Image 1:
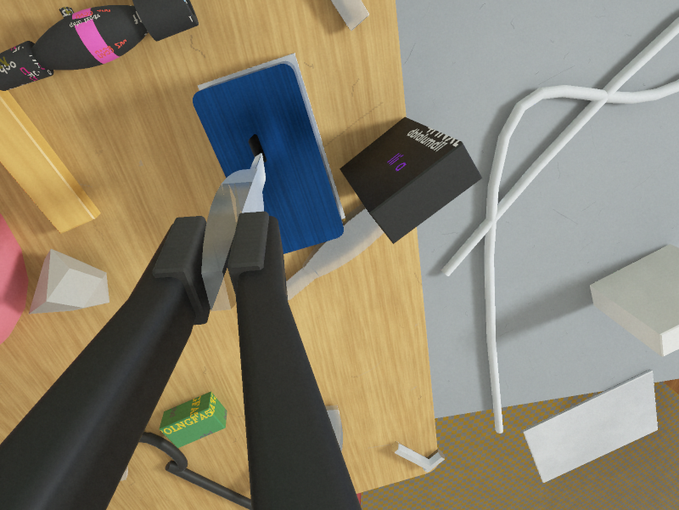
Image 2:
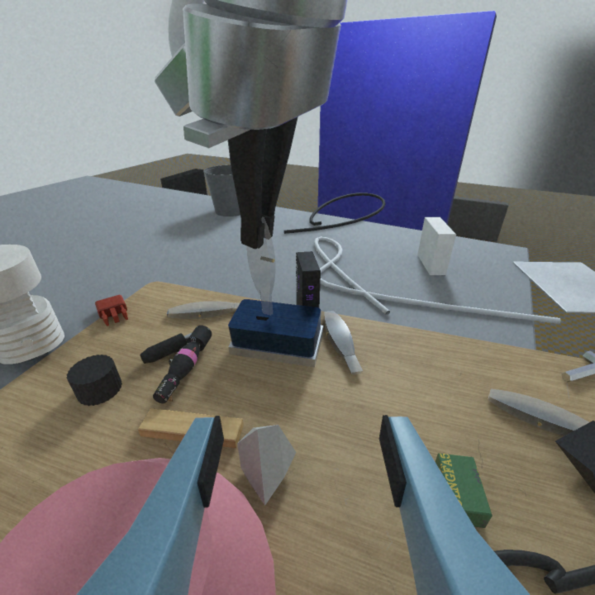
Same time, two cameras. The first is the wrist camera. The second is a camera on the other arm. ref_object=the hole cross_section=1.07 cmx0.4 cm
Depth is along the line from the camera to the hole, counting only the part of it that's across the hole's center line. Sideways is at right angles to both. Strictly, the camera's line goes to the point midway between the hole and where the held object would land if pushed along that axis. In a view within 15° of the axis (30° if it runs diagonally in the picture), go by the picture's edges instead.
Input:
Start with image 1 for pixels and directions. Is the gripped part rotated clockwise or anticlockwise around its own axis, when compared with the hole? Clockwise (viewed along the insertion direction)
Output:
Clockwise
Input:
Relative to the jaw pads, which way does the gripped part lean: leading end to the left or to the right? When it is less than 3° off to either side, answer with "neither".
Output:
neither
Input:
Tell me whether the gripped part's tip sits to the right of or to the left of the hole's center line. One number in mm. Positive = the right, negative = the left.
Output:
3.2
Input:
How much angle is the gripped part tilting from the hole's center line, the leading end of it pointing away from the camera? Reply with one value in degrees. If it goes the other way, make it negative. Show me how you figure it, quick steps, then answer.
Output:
If it were straight, the gripped part would be seen about 17° from end-on
It's seen about 17° from end-on
Its back end leans 17 - 17 = 0°
Answer: 0
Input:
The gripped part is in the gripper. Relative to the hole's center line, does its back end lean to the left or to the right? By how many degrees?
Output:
0°
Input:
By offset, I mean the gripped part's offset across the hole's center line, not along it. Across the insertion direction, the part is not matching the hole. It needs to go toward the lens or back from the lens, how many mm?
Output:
Toward the lens, 3.5 mm.
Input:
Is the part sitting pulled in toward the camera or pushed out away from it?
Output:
Pushed out away from the camera, 3.5 mm.
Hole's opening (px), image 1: [257, 149]
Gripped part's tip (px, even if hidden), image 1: [260, 166]
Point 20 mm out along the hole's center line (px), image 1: [250, 164]
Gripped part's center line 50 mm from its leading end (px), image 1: [240, 222]
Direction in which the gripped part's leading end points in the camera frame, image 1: [-0.08, -0.48, 0.87]
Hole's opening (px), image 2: [262, 318]
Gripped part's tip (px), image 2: [267, 313]
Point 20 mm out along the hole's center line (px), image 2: [259, 298]
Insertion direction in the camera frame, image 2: [0.03, 0.79, 0.61]
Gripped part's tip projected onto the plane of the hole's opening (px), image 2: [267, 319]
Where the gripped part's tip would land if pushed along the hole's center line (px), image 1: [261, 161]
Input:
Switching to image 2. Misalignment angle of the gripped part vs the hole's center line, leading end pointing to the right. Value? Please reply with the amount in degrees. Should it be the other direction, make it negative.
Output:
0
